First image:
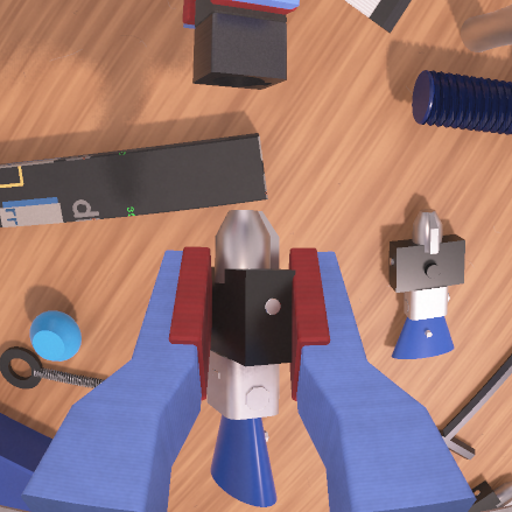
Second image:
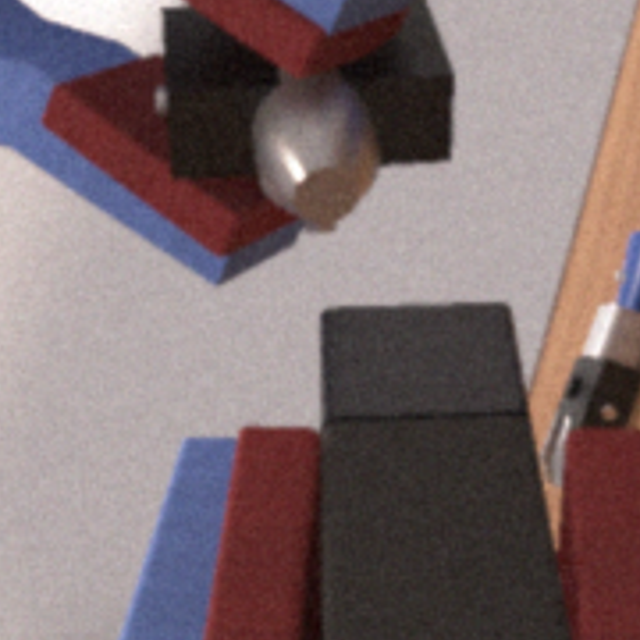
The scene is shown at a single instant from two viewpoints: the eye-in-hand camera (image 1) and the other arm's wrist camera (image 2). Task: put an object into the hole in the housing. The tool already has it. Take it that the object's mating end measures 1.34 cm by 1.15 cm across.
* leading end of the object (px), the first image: (243, 210)
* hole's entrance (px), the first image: (238, 81)
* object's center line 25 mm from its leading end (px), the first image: (242, 329)
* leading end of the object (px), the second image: (326, 195)
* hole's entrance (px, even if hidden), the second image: (416, 400)
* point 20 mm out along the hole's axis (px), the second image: (403, 257)
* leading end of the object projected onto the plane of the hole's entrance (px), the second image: (329, 389)
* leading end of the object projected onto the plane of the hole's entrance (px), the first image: (244, 75)
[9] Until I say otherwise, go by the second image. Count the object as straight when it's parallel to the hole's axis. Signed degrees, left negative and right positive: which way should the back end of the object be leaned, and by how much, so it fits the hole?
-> +6°
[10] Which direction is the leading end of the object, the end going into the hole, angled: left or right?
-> right
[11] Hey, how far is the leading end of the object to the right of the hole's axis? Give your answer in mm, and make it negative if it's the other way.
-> -6.5
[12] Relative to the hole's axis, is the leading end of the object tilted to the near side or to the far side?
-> far side
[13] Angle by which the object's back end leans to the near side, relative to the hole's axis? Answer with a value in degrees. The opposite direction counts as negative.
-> +3
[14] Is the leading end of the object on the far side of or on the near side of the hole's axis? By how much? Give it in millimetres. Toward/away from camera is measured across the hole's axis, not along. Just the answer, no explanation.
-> 1.4 mm to the near side
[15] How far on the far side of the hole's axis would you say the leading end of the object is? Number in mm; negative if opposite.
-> -1.4
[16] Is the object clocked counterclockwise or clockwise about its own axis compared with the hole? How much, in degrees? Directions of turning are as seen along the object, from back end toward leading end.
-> 1° counterclockwise
